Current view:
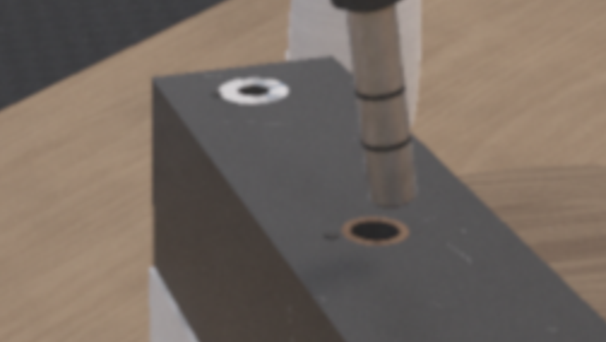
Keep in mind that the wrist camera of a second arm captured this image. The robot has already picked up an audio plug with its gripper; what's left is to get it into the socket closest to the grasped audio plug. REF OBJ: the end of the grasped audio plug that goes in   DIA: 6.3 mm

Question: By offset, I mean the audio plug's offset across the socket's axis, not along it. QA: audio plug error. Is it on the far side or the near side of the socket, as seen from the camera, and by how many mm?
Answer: Near side, 6.7 mm

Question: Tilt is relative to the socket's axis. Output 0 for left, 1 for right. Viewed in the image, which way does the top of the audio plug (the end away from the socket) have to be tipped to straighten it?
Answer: 1

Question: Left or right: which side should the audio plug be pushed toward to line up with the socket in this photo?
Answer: left

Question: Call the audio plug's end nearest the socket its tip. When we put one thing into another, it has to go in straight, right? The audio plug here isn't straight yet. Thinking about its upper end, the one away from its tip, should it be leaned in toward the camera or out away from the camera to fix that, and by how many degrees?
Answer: Out away from the camera, 3 degrees.
